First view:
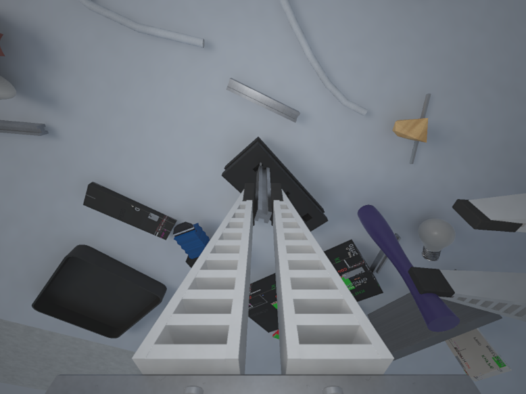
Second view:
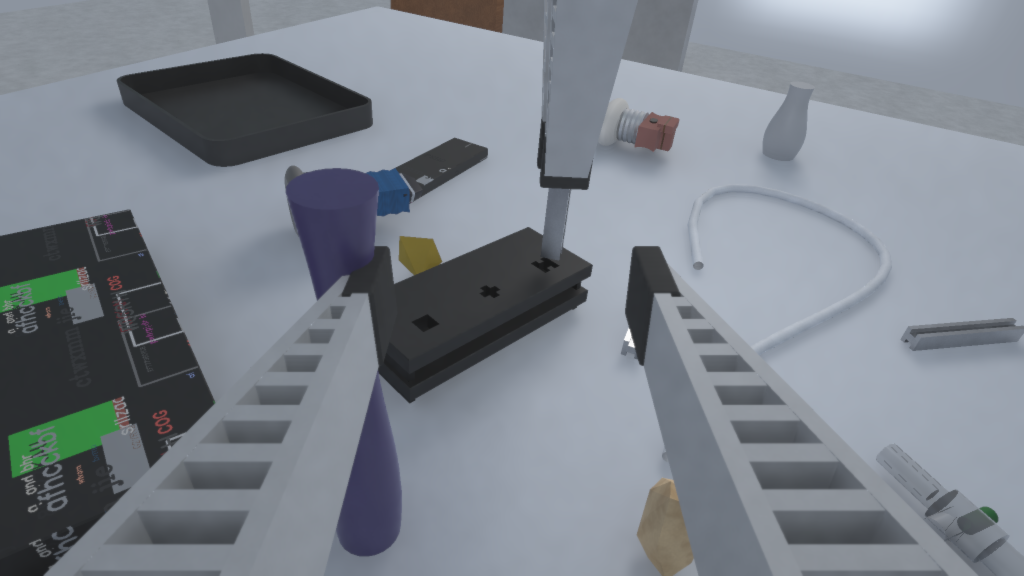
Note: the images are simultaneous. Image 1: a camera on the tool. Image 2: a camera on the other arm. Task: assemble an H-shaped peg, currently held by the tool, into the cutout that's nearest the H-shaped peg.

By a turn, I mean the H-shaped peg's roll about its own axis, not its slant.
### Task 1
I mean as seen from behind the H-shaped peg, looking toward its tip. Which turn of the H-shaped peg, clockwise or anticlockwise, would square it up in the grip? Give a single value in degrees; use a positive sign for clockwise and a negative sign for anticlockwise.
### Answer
-16.1

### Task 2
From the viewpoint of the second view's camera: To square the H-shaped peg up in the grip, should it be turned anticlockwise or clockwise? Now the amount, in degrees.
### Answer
anticlockwise, 16.1°
